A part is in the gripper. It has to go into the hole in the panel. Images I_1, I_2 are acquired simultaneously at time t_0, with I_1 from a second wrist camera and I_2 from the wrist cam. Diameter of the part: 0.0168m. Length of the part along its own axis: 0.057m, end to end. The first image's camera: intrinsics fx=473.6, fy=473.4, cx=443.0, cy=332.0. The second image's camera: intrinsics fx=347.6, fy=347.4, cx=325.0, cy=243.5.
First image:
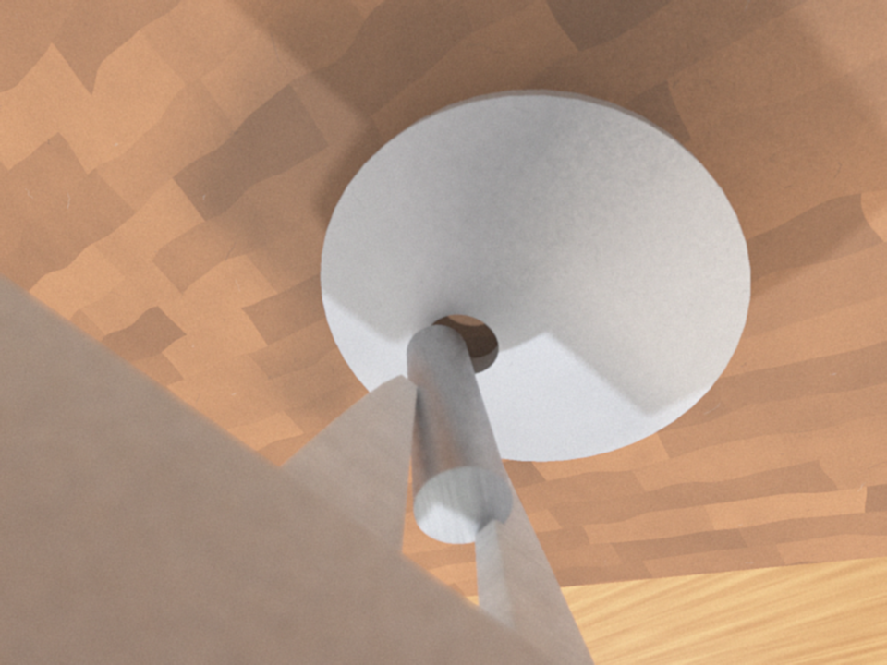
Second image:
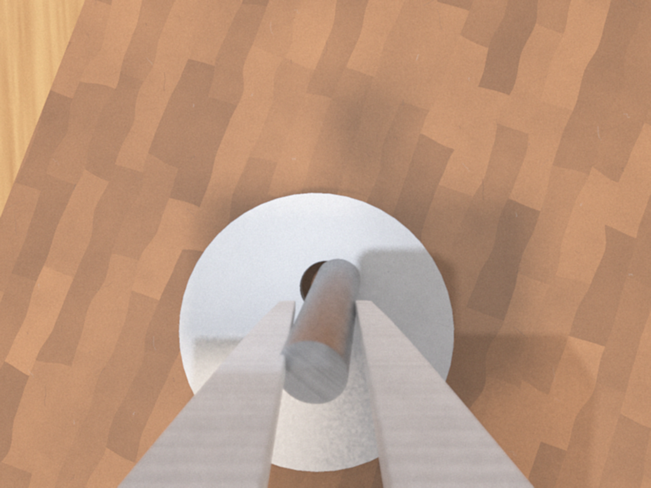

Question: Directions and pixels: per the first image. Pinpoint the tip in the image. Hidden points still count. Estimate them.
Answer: (436, 352)
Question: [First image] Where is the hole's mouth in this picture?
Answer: (461, 345)
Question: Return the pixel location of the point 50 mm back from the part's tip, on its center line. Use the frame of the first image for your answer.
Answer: (458, 476)
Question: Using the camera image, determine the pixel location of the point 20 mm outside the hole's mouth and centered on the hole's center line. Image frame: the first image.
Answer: (448, 392)
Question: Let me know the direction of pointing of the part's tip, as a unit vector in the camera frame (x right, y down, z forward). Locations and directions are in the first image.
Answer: [-0.09, -0.41, 0.91]
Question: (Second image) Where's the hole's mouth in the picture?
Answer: (325, 287)
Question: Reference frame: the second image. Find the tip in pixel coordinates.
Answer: (338, 279)
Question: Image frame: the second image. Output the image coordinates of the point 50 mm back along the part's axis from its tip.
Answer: (316, 354)
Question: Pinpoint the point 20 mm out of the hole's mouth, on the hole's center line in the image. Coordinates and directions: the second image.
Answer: (323, 291)
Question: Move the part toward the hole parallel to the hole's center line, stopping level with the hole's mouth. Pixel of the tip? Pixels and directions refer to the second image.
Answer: (338, 278)
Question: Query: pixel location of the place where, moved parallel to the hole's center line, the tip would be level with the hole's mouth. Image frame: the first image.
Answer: (440, 341)
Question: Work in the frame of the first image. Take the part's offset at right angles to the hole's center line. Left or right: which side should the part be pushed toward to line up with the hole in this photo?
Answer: right
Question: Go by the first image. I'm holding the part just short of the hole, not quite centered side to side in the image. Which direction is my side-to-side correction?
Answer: Rightward.
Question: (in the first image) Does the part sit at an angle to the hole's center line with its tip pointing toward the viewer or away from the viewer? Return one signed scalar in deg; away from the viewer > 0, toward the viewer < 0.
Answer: 15
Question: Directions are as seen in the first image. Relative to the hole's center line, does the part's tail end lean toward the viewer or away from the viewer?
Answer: Toward
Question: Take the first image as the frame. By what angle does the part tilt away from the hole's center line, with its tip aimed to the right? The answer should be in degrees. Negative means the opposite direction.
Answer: -13
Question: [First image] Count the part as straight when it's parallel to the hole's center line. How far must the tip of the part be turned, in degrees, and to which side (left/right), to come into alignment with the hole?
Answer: 13 degrees, right
